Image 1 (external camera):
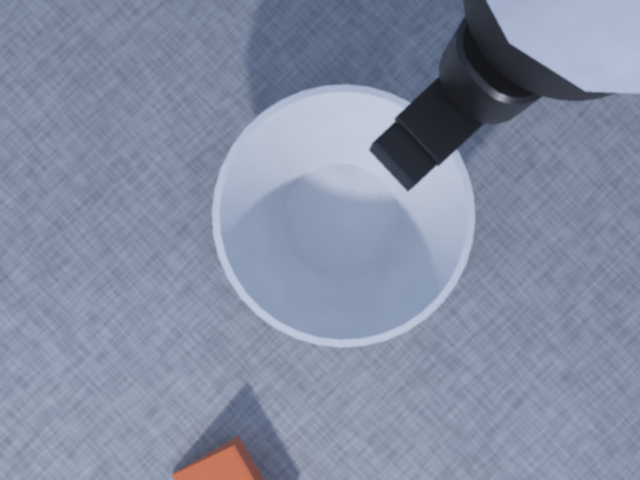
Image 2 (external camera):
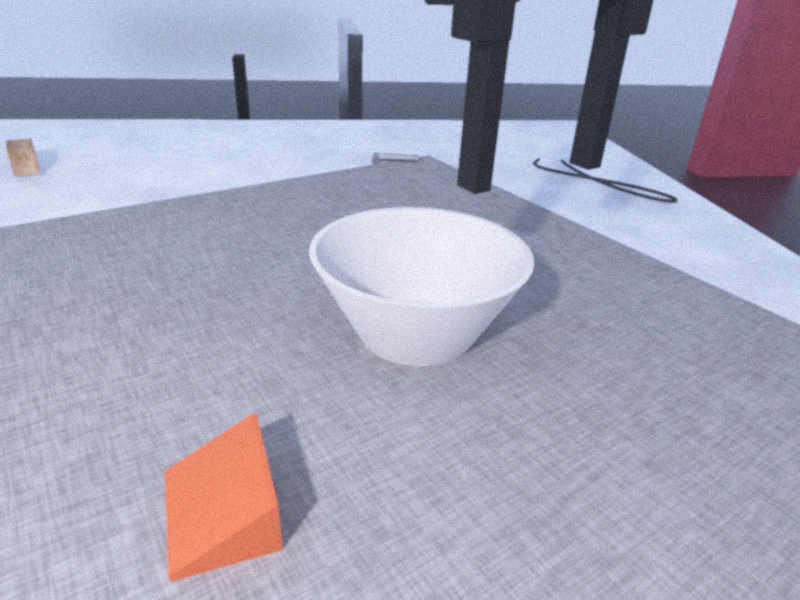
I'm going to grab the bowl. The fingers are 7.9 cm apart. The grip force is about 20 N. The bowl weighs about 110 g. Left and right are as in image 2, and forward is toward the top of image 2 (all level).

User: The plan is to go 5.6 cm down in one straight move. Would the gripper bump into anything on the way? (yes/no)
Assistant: no
